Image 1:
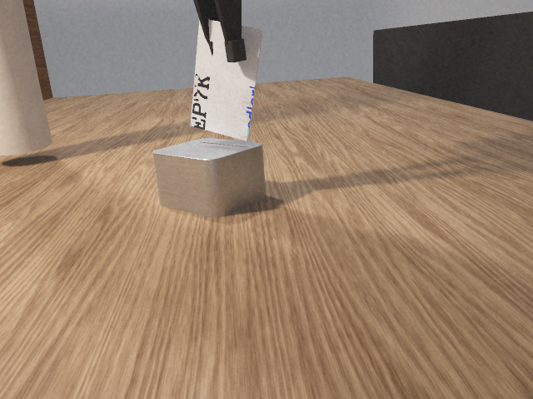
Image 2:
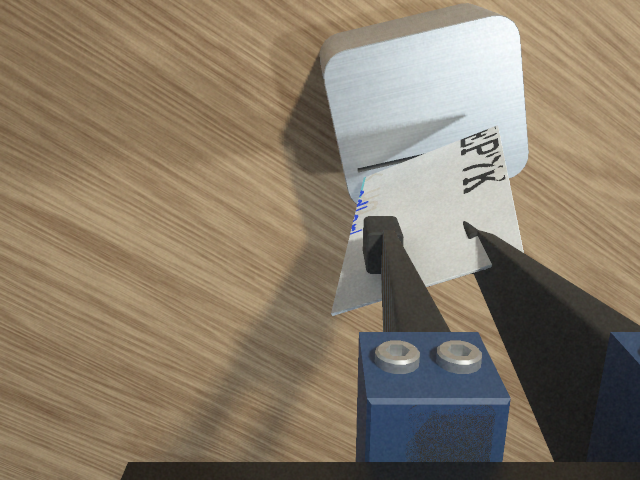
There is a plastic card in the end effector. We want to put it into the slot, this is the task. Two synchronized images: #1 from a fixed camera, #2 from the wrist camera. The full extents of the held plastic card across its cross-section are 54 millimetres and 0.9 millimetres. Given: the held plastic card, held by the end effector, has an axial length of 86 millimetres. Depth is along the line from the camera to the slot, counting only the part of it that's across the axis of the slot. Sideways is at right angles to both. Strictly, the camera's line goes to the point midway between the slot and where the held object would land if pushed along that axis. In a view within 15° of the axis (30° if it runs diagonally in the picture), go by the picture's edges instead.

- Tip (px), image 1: [218, 133]
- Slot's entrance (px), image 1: [223, 144]
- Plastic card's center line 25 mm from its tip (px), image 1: [221, 103]
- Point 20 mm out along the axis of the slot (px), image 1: [220, 120]
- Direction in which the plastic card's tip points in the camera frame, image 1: [-0.14, 0.91, 0.39]
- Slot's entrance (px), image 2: [425, 155]
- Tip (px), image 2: [428, 153]
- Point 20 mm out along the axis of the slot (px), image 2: [435, 172]
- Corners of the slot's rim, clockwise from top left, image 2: [358, 168], [492, 138], [492, 142], [359, 172]
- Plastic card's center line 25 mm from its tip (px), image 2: [426, 183]
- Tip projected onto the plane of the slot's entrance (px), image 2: [423, 145]
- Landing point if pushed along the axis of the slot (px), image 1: [219, 145]

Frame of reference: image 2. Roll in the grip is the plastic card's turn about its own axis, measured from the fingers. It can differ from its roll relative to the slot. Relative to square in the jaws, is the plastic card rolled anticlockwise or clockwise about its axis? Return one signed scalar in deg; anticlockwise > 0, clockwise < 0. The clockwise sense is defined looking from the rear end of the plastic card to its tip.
+28

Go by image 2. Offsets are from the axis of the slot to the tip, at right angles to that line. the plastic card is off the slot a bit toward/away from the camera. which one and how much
toward, 4 mm

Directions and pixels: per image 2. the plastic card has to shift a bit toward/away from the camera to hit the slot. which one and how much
away, 4 mm

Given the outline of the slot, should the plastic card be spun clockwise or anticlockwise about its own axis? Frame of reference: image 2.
Clockwise
